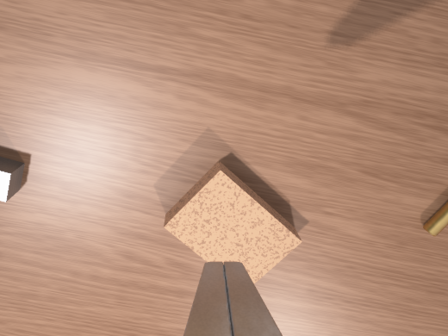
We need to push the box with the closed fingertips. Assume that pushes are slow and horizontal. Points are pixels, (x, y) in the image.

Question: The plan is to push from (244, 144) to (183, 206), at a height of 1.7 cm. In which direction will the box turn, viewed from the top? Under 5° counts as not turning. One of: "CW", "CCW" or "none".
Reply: CCW
